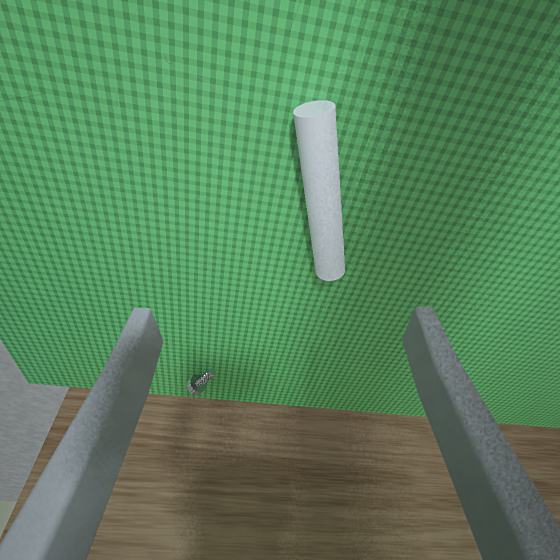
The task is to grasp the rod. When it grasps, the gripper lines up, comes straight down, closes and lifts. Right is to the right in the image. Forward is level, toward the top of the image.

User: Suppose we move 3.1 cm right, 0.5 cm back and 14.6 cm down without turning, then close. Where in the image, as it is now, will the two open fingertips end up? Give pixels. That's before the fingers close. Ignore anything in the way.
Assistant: (256, 159) and (396, 158)

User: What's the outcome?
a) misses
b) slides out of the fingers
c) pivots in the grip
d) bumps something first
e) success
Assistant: e

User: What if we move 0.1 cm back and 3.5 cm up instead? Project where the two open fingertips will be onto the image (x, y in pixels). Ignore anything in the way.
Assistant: (131, 417) and (435, 416)

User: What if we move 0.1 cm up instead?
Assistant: (157, 328) and (408, 327)
